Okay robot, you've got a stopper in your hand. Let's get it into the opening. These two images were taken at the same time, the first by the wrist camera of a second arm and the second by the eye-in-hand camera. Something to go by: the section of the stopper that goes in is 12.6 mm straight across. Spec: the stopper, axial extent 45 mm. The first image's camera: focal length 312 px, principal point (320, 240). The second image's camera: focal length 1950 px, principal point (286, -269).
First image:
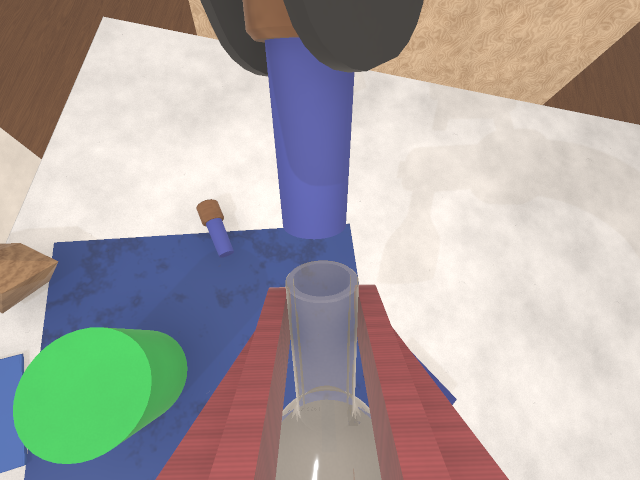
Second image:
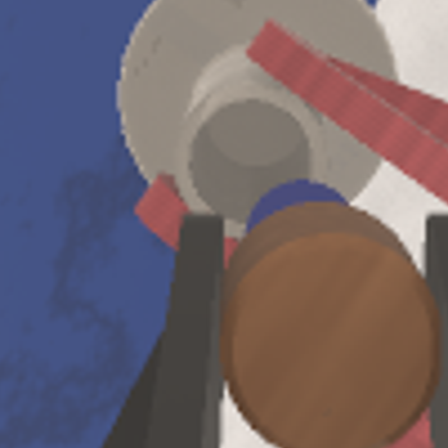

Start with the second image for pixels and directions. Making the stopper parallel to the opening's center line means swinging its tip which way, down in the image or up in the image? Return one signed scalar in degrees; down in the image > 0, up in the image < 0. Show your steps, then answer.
Tip at (302, 238)
30 mm back along its center line: (321, 305)
If it were straight, that would be at (305, 302)
The difference has a component of 3.4 px down in the image
At about 11.96 px/mm, that's 3.4 / 11.96 = 0.3 mm
Its rear end leans asin(0.3 / 30) = 1° that way, so its tip points up in the image
=> +1
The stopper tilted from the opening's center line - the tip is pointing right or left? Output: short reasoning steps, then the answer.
Tip at (302, 238)
30 mm back along its center line: (321, 305)
If it were straight, that would be at (305, 302)
The difference has a component of 15.7 px right
At about 11.72 px/mm, that's 15.7 / 11.72 = 1.3 mm
Its rear end leans asin(1.3 / 30) = 2° that way, so its tip points left
=> left
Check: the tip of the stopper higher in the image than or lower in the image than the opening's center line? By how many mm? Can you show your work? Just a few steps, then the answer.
Tip at (302, 238), opening at (250, 161)
Gap along the axis ≈ 17.4 mm
Pushed straight in, it lands at (301, 210)
Its miss has a component of 48.3 px down in the image
Scale that way ≈ 9.26 px/mm
Offset = 48.3 / 9.26 = 5.2 mm
=> lower, 5.2 mm
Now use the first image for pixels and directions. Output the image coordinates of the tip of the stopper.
(314, 223)
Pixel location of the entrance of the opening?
(321, 278)
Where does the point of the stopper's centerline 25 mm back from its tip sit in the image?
(311, 71)
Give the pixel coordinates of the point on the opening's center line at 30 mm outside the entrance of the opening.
(317, 146)
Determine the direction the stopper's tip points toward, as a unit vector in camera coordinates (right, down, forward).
[0.01, 0.87, 0.49]
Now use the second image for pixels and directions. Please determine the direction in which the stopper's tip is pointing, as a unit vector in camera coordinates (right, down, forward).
[-0.04, 0.07, 1.00]
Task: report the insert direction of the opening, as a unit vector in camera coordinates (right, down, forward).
[0.00, 0.08, 1.00]
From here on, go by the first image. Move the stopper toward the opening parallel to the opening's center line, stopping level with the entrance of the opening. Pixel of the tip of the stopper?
(317, 298)
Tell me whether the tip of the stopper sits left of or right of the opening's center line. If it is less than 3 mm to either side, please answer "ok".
ok
